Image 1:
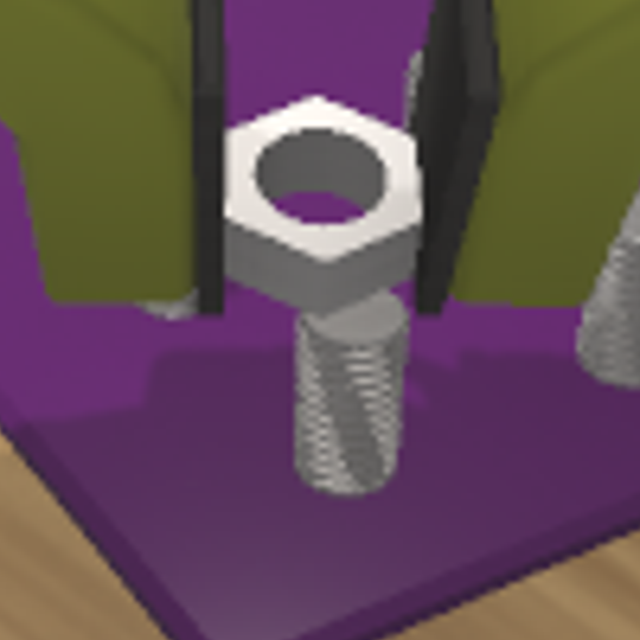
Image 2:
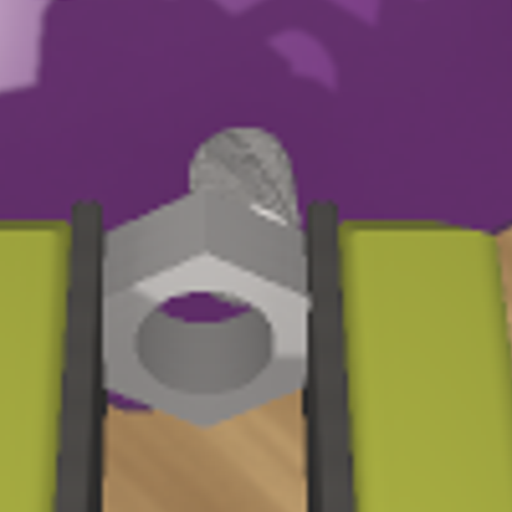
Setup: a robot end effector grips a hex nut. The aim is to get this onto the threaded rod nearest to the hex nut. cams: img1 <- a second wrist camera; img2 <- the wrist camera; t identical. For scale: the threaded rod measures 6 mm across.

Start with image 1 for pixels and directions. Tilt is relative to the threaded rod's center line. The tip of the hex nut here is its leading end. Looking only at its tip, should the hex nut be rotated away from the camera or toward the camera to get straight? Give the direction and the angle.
Toward the camera, 16°

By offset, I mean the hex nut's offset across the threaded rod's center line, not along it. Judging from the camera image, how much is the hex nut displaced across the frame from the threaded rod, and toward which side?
2.2 mm toward the left

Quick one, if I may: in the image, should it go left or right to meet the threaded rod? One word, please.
right

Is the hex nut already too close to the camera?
No

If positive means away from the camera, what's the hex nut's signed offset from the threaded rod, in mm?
+0.7 mm

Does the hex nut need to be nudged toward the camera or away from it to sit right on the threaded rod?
Toward it
